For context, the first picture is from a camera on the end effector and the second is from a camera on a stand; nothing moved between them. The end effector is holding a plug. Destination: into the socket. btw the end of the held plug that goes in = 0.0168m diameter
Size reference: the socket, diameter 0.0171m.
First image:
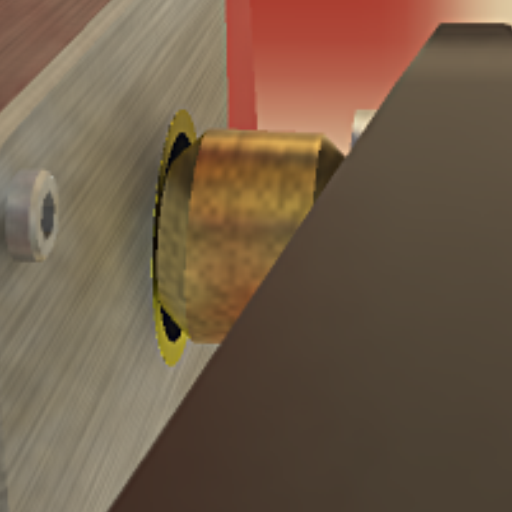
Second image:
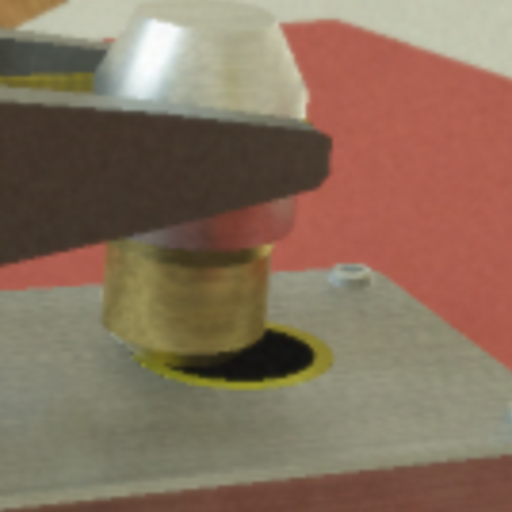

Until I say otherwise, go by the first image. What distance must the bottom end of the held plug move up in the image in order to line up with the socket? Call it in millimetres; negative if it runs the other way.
0

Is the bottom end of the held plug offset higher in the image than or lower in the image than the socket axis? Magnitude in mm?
0 mm

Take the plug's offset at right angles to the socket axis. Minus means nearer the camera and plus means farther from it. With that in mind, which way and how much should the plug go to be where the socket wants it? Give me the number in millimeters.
+5 mm

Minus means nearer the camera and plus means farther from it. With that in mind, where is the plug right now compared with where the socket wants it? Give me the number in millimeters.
-5 mm
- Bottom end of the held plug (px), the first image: [171, 233]
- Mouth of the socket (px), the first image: [178, 236]
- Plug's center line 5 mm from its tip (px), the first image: [235, 235]
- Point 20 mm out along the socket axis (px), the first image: [422, 238]
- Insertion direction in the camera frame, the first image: [-1.00, -0.02, -0.05]
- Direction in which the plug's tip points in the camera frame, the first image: [-1.00, -0.05, -0.07]
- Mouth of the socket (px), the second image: [232, 351]
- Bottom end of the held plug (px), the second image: [181, 344]
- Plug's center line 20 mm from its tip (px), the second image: [195, 157]
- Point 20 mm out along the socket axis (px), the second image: [243, 162]
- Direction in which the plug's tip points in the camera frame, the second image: [-0.09, 0.92, 0.38]
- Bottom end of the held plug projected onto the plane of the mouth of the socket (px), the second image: [181, 348]
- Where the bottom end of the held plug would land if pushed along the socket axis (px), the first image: [166, 233]
